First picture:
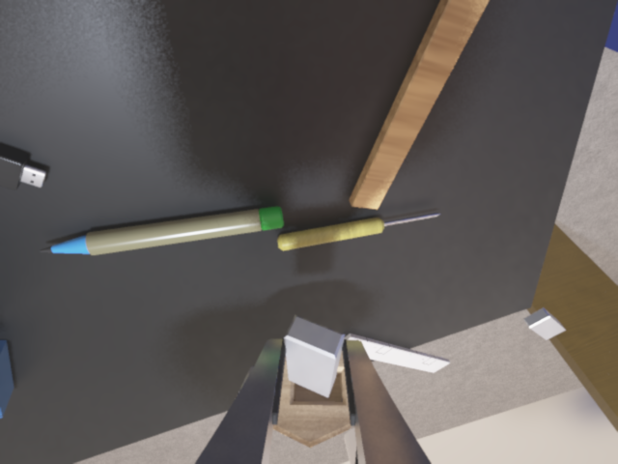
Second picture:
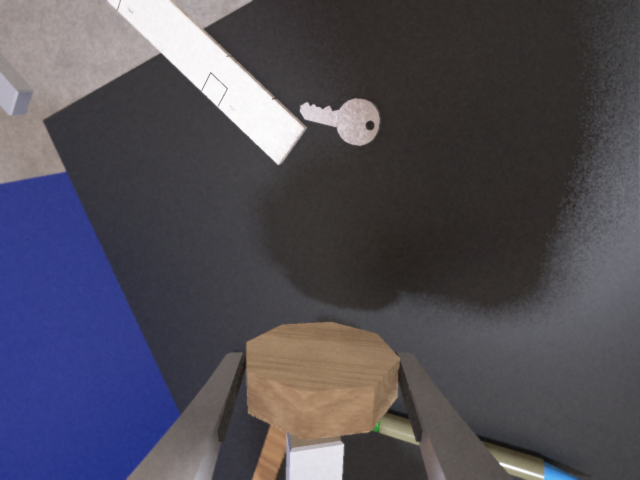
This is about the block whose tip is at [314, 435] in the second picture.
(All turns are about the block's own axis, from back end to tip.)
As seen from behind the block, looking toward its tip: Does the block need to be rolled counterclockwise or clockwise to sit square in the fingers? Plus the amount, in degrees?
Counterclockwise, 22°
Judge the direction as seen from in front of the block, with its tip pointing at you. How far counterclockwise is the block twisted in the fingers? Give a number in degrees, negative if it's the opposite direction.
22
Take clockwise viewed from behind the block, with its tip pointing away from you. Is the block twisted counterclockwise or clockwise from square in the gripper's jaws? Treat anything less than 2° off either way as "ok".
Clockwise
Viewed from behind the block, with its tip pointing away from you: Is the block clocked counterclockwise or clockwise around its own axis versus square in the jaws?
Clockwise
